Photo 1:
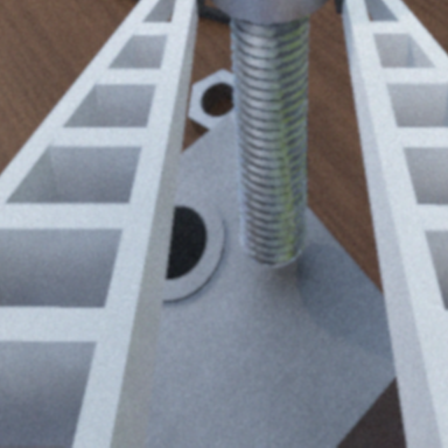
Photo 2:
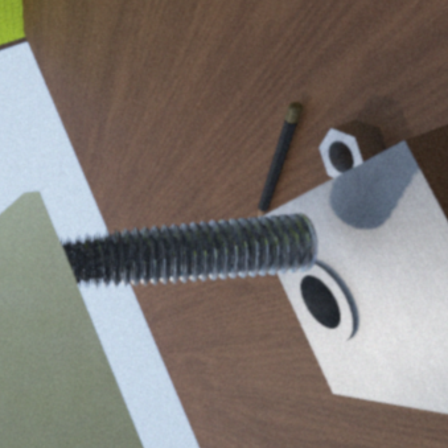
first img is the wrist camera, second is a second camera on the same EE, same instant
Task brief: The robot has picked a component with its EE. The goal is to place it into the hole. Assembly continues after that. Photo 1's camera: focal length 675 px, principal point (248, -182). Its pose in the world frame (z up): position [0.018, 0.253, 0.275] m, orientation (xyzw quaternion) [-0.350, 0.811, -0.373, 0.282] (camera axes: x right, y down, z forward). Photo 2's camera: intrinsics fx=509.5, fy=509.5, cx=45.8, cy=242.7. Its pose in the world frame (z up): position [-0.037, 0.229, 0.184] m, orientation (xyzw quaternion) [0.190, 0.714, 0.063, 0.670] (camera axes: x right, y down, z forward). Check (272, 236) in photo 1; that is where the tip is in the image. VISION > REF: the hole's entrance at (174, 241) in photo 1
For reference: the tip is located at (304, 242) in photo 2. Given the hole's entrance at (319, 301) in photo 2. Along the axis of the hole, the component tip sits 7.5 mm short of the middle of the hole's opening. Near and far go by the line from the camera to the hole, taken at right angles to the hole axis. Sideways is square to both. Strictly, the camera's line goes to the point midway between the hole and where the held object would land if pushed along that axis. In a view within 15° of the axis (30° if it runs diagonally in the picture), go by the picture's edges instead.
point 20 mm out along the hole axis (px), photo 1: (151, 202)
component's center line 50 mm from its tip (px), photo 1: (270, 63)
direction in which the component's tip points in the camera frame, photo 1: [0.02, 0.93, 0.36]
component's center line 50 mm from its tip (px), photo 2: (113, 258)
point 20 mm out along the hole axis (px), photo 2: (258, 326)
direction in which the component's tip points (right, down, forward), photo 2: [0.99, -0.09, -0.04]
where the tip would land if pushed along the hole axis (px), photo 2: (329, 232)
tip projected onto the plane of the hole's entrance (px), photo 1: (278, 250)
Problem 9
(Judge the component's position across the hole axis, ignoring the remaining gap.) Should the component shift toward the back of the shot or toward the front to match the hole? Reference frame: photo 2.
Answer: Toward the back
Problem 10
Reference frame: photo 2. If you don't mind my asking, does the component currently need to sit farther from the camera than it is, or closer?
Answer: farther
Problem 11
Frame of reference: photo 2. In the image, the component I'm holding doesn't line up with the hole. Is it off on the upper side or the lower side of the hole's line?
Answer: upper
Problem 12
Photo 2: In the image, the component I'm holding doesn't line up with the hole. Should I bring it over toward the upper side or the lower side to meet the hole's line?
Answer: lower
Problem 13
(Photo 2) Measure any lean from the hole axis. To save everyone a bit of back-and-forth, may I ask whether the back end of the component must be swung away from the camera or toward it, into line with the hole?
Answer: Toward
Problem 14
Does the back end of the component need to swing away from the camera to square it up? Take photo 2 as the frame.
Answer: No
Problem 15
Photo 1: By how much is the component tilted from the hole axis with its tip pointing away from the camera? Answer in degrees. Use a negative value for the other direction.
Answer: -8
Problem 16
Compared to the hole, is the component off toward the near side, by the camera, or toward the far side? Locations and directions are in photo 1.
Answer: Toward the near side, 16.2 mm.
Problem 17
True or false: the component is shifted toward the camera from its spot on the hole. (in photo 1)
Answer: True
